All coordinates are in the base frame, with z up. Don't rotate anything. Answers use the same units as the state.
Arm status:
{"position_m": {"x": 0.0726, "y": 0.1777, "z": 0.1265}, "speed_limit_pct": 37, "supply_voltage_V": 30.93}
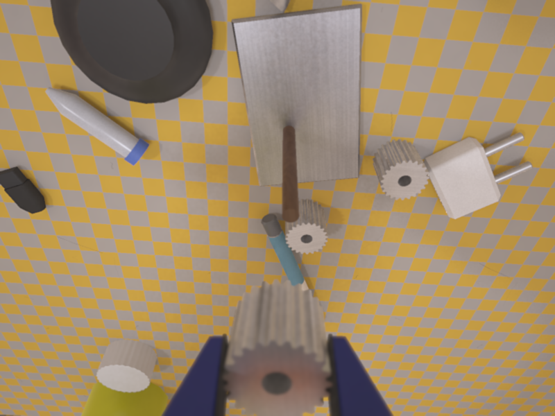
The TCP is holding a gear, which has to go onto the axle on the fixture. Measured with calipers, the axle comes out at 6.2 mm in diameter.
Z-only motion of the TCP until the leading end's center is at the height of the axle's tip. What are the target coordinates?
{"x": 0.0726, "y": 0.1777, "z": 0.0822}
